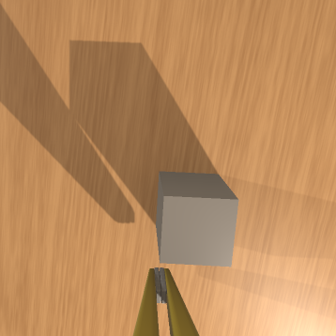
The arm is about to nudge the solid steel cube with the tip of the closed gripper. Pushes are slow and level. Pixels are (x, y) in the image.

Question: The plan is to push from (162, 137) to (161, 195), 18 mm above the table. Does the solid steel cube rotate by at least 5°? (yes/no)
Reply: yes
